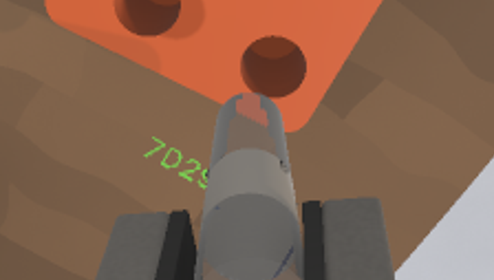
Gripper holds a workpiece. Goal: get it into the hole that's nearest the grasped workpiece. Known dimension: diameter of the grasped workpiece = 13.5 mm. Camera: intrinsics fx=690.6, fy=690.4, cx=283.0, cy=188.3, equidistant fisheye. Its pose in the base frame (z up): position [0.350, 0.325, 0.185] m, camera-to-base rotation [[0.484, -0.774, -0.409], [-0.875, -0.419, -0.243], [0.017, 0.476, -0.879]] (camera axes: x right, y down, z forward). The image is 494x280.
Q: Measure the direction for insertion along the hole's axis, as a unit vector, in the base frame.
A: [0.00, 0.00, -1.00]
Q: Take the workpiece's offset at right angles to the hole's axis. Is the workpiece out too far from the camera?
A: Yes
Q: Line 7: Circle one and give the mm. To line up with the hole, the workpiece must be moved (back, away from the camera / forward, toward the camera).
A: Forward, toward the camera, 4.8 mm
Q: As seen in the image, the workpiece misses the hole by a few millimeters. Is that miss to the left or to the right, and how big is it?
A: To the left, 4.7 mm
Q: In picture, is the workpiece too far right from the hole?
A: No
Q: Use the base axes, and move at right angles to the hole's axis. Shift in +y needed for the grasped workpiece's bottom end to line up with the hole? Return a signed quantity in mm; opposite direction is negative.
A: -2.1
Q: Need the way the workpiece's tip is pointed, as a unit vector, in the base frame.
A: [-0.10, -0.02, -0.99]
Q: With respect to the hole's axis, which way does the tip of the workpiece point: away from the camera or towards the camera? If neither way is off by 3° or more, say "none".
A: Away
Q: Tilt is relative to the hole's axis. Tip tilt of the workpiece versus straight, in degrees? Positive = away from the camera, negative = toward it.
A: +6°
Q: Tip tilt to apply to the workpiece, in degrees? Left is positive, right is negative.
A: -2°
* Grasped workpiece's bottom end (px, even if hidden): (249, 123)
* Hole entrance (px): (273, 67)
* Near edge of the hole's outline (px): (274, 35)
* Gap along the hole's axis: 21.9 mm
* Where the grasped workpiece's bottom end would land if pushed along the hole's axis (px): (252, 86)
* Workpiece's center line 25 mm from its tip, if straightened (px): (245, 180)
